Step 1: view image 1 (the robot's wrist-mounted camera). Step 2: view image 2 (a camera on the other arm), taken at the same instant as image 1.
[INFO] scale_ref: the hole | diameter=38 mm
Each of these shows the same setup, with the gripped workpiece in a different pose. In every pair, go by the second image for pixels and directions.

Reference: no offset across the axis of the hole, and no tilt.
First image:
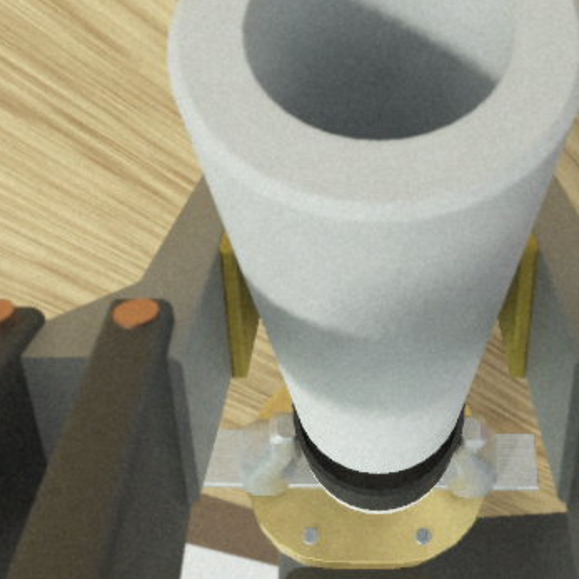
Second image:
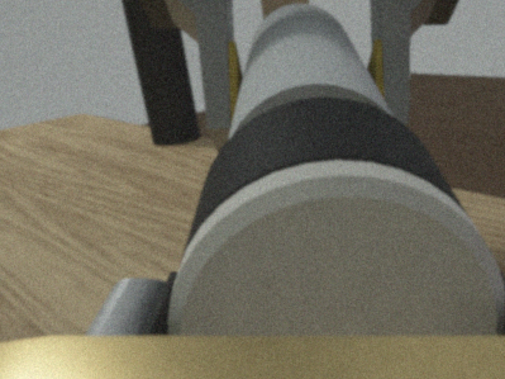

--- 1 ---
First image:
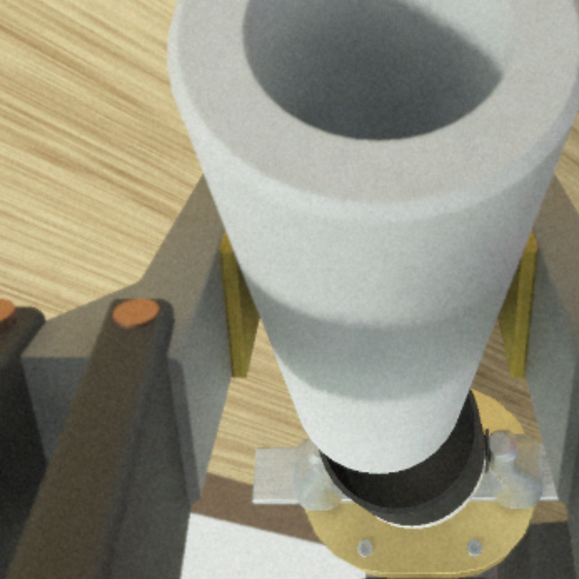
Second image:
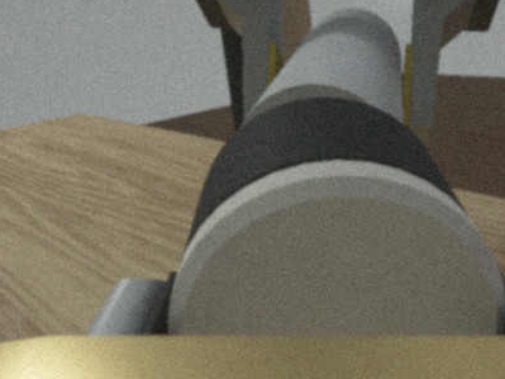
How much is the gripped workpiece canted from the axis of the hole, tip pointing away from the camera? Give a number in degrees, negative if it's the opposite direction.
-1.1
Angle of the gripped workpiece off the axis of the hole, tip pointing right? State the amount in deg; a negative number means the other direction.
-9.0
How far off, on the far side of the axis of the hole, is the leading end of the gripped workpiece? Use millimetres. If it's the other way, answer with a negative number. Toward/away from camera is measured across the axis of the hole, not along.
+2
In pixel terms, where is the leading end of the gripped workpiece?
(316, 175)
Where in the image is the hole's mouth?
(324, 224)

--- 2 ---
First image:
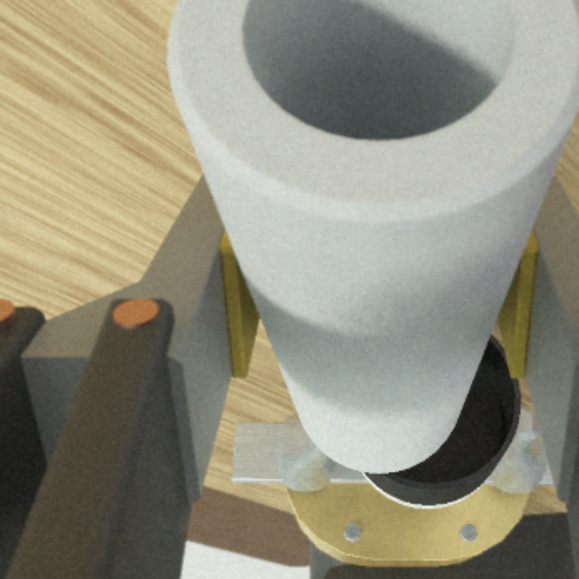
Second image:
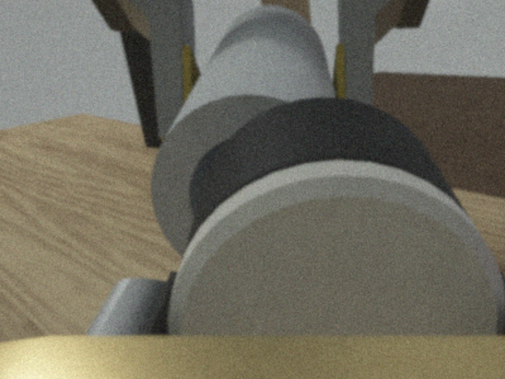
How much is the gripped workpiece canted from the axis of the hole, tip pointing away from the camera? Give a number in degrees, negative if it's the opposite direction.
+0.1
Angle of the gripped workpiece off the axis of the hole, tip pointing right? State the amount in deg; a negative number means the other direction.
-0.9
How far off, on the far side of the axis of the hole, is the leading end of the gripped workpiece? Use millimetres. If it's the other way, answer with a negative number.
0
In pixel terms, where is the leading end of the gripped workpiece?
(255, 200)
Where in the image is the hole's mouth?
(324, 224)

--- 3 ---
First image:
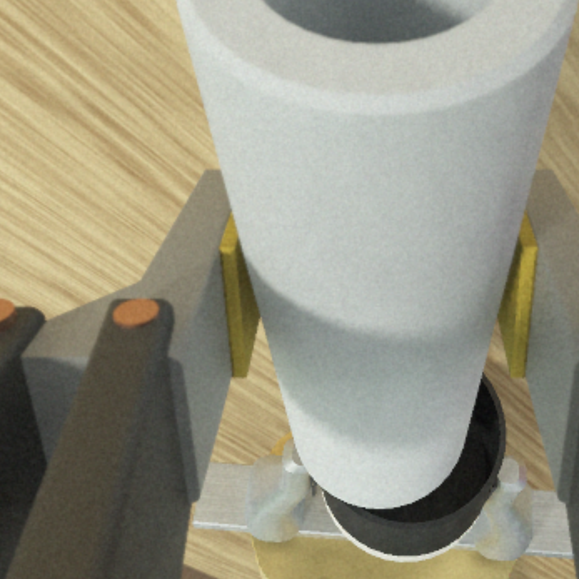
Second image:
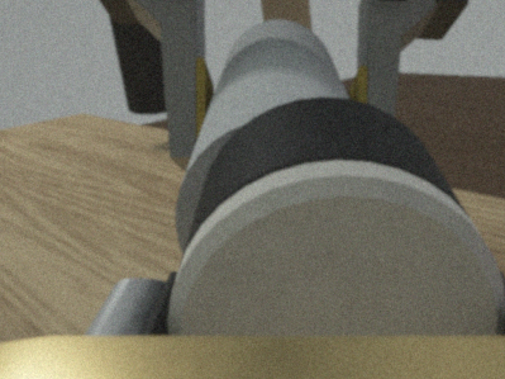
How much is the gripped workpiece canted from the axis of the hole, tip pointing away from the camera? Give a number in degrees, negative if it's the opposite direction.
-0.7
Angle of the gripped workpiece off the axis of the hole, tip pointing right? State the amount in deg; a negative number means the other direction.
+0.6
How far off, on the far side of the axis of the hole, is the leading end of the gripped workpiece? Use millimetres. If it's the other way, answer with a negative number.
+1
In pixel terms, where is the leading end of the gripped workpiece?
(286, 228)
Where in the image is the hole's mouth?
(324, 224)

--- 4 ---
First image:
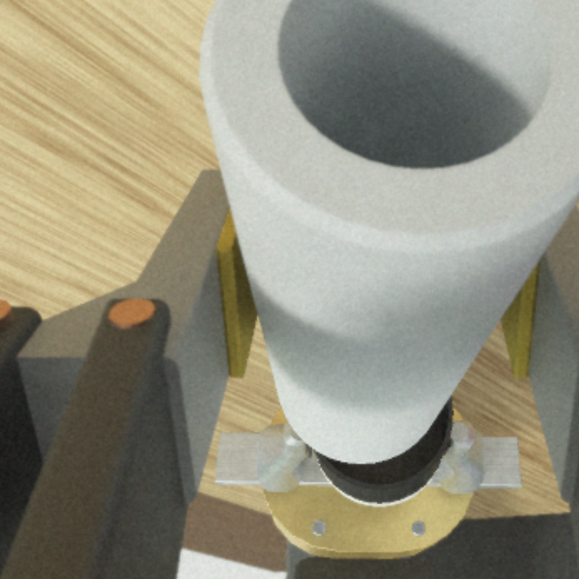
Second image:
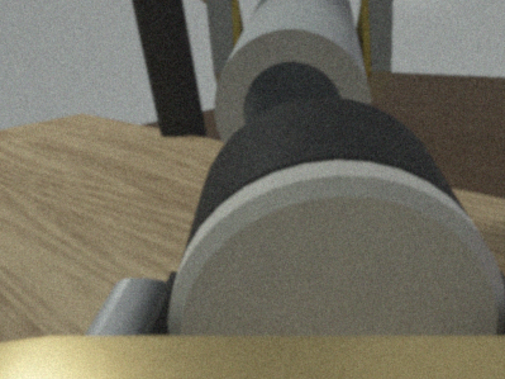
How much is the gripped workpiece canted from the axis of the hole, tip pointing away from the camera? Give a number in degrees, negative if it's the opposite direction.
+2.1
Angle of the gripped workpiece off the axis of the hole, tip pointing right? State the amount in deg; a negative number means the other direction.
-3.5
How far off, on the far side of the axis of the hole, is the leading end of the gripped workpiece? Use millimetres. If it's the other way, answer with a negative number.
-5
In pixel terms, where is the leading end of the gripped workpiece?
(293, 114)
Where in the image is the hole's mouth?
(324, 224)

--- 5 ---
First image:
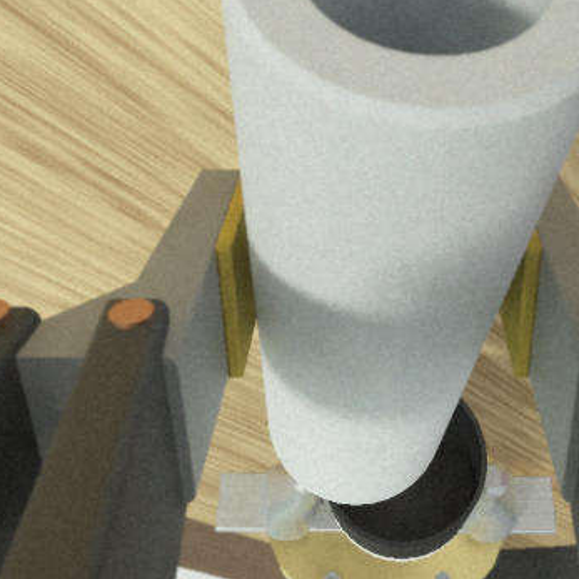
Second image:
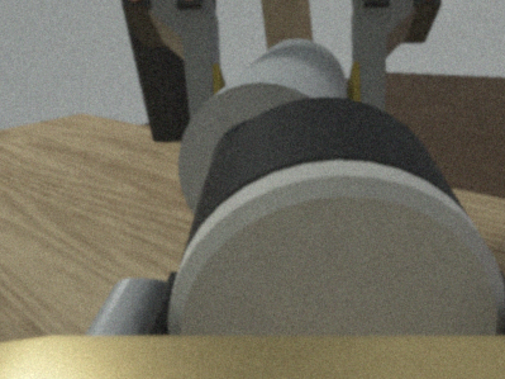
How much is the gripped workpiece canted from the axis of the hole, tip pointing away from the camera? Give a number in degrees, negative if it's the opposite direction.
-4.9
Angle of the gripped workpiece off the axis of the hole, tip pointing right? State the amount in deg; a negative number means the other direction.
-4.6
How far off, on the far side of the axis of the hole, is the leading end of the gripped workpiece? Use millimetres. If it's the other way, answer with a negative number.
+2
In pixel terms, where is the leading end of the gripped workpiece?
(266, 175)
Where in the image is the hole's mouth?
(324, 224)
